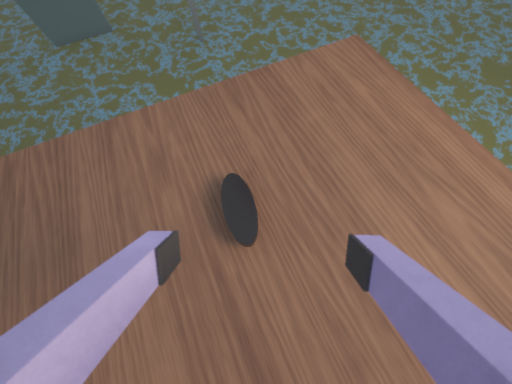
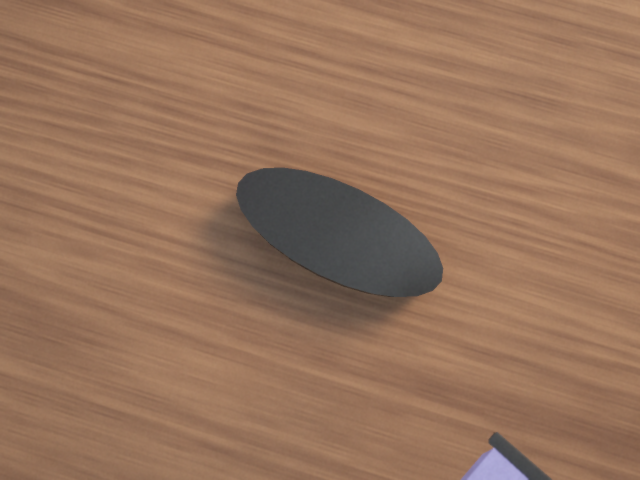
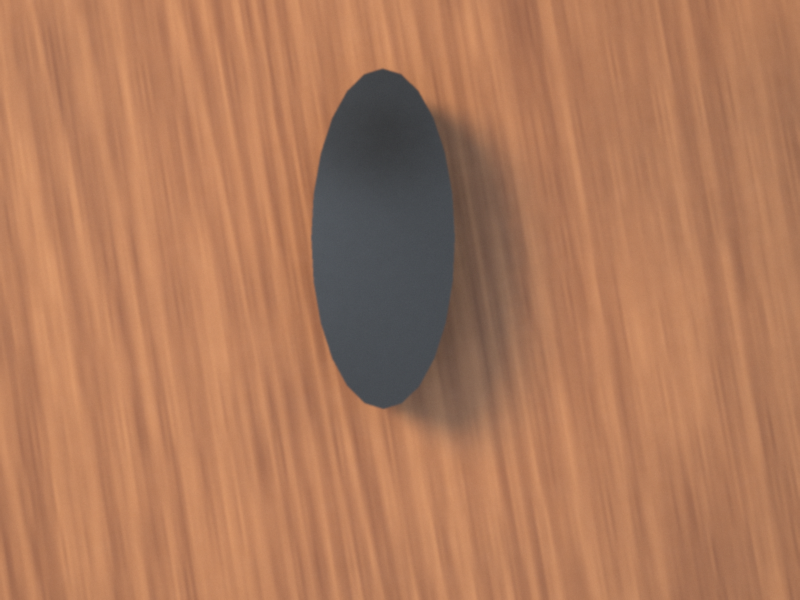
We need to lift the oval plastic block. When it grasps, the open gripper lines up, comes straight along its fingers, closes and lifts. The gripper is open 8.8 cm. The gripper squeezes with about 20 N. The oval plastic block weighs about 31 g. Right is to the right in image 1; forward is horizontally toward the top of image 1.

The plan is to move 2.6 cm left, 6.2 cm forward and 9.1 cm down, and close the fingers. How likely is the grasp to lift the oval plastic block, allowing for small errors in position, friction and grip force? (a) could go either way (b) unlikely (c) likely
c

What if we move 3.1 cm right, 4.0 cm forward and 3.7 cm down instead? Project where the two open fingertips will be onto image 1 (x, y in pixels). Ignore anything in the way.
(244, 199) and (358, 200)

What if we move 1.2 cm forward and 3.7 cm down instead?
(201, 235) and (323, 237)
